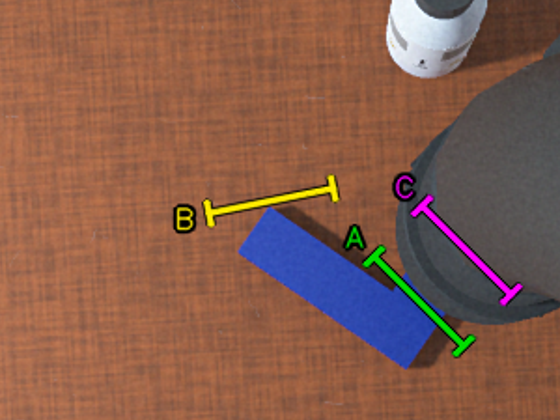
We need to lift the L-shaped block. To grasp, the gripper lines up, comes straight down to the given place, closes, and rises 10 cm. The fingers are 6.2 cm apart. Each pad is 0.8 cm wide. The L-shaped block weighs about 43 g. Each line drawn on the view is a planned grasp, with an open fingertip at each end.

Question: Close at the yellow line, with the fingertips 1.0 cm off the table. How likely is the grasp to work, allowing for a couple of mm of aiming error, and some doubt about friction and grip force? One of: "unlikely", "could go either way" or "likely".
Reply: unlikely
